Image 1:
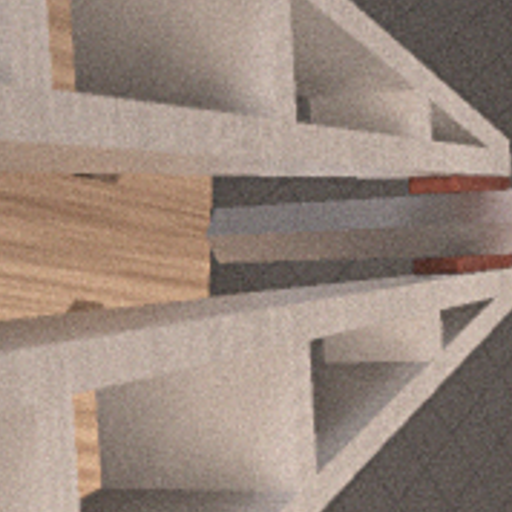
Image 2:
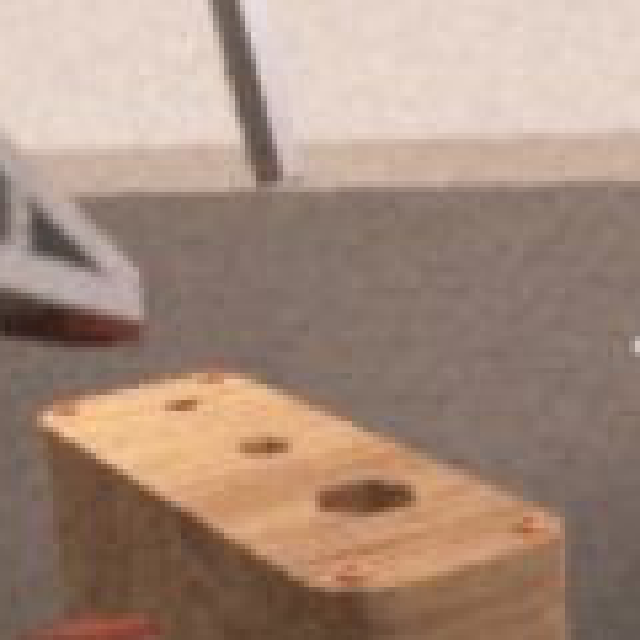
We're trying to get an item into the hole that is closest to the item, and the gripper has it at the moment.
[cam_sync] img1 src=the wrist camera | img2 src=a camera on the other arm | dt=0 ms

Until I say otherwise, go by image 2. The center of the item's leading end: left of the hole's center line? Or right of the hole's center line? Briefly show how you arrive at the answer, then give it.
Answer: Tip at (280, 183), hole at (265, 447)
Gap along the axis ≈ 39.2 mm
Pushed straight in, it lands at (302, 451)
Its miss has a component of 37.0 px right
Scale that way ≈ 6.78 px/mm
Offset = 37.0 / 6.78 = 5.5 mm
So: Right
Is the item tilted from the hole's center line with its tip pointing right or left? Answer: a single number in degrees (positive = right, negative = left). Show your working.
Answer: Tip at (280, 183)
20 mm back along its center line: (245, 38)
If it were straight, that would be at (268, 35)
The difference has a component of 23.0 px left
At about 7.36 px/mm, that's 23.0 / 7.36 = 3.1 mm
Its back end leans asin(3.1 / 20) = 9° that way, so its tip points right
So: +9
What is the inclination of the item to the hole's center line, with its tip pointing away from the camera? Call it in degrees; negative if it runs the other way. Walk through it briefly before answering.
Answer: If it were straight, the item would be seen about 81° from end-on
It's seen about 85° from end-on
Its back end leans 85 - 81 = 4° away from the camera, so its tip points towards the camera
So: -4
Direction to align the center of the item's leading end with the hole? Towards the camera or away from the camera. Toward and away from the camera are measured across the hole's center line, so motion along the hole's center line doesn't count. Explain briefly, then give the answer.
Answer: Image 2: tip at (280, 183), hole at (265, 447)
Image 1: tip at (226, 235), hole at (87, 325)
Let g be the gap along the axis, d the offset away from image 2's camera, and s the offset to the right in image 2
s ≈ 5.5 mm
In image 2 it looks 36.3 mm out along the axis: 0.96 g + 0.3 d = 36.3
In image 1 it looks 20.0 mm out along the axis: 0.53 g - 0.62 d - 0.58 s = 20.0
Solving: g = 39.1 mm, d = -4.0 mm
So: Away
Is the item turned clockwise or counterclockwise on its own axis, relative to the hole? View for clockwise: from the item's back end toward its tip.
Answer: Counterclockwise
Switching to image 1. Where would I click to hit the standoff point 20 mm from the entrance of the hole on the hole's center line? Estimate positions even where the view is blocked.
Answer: (163, 304)
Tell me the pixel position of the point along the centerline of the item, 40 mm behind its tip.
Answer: (458, 224)
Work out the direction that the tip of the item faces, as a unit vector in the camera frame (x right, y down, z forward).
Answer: [-0.83, 0.01, 0.55]
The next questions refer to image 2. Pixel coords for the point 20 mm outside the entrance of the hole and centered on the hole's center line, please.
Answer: (253, 315)
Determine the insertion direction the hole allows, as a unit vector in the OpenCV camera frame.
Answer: [0.08, 0.93, 0.36]
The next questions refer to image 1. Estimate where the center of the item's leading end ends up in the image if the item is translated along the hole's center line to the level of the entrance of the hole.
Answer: (69, 284)
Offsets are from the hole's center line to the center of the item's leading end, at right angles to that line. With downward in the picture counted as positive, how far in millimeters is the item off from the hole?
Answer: -6.7 mm
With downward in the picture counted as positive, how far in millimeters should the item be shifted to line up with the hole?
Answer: +6.7 mm
